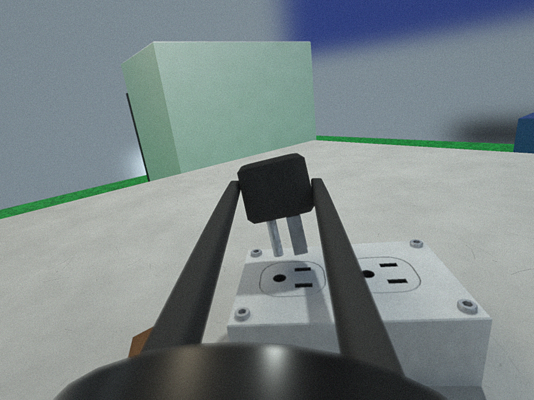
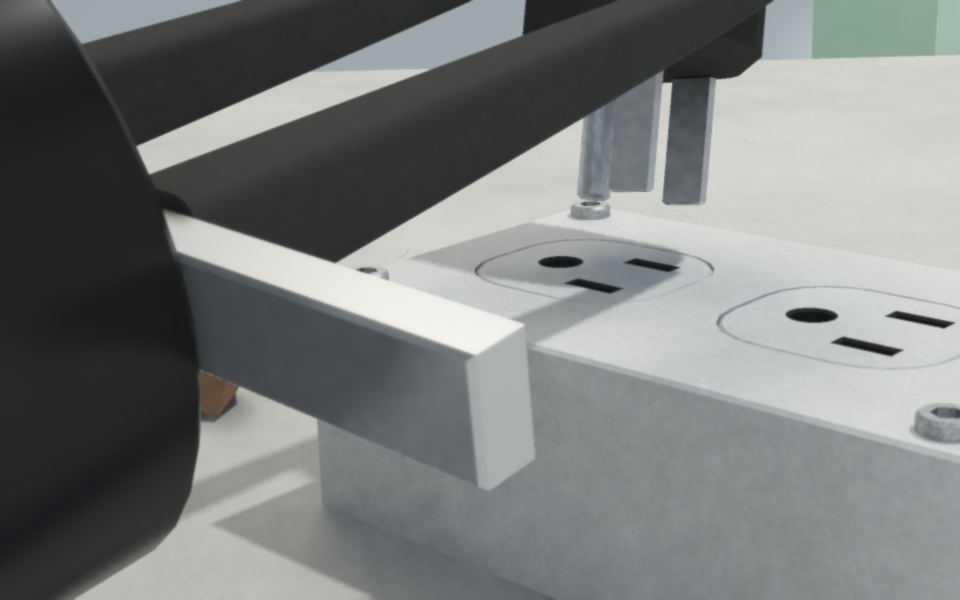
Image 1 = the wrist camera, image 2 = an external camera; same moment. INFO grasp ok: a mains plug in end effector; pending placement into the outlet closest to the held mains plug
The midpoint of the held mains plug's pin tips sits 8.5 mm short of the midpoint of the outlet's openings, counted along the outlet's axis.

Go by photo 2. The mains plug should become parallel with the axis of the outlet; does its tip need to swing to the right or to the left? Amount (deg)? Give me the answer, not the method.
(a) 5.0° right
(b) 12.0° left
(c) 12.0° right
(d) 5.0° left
a
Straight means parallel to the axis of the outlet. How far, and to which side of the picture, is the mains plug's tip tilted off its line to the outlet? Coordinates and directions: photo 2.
5.0° to the left
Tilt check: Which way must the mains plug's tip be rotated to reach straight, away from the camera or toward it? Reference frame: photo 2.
The tip must be rotated 20.0° away from the camera.
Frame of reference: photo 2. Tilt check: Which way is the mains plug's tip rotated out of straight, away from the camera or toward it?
The tip is rotated 20.0° toward the camera.
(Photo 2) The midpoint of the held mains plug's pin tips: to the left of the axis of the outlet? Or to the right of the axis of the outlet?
right
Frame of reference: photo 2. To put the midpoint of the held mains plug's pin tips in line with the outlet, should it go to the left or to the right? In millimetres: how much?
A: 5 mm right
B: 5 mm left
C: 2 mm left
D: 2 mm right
B
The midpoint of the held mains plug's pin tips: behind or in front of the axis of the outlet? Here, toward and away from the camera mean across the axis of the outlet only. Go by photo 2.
behind
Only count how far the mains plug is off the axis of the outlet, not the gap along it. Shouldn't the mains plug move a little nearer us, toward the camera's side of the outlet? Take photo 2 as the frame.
Yes
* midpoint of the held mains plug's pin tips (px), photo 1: (290, 253)
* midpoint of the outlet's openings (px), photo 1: (292, 277)
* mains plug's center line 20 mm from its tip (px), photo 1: (281, 213)
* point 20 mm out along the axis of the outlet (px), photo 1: (288, 239)
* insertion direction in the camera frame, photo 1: [0.11, 0.94, 0.33]
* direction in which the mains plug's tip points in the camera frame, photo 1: [0.22, 0.98, -0.01]
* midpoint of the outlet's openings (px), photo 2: (593, 268)
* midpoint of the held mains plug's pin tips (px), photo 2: (627, 198)
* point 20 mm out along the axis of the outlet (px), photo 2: (592, 124)
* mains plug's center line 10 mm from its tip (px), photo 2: (633, 127)
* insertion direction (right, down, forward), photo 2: [0.03, 0.96, 0.29]
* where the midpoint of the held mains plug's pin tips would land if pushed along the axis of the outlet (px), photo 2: (627, 257)
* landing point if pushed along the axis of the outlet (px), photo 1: (292, 268)
